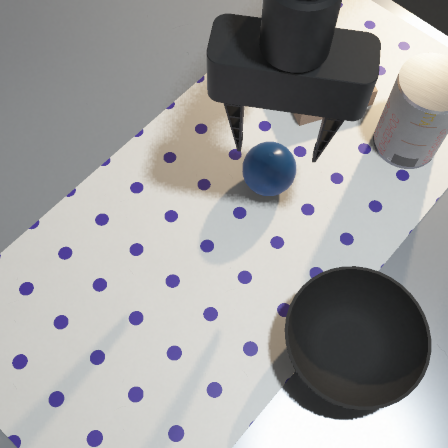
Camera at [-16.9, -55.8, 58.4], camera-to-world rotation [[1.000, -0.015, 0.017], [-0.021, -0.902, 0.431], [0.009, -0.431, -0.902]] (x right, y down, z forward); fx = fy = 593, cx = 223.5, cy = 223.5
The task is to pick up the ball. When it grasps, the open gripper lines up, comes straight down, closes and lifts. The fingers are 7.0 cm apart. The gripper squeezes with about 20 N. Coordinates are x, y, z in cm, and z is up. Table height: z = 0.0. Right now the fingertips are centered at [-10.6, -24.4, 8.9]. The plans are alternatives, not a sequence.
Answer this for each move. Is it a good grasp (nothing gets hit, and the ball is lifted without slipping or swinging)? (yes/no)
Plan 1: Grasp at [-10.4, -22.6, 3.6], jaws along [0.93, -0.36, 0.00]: yes
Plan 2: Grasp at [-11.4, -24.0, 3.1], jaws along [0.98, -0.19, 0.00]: yes
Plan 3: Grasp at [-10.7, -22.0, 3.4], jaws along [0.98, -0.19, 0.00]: yes
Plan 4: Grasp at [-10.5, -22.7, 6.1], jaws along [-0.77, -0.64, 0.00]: no
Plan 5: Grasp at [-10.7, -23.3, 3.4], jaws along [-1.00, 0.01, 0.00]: yes
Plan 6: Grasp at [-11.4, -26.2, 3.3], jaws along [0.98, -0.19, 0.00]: no
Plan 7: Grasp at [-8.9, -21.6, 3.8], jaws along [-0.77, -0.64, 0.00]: no
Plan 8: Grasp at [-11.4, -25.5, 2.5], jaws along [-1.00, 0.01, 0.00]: no
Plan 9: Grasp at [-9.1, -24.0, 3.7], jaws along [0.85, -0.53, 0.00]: no
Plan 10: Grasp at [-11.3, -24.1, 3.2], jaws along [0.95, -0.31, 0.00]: yes
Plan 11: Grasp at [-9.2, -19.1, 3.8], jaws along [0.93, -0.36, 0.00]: no
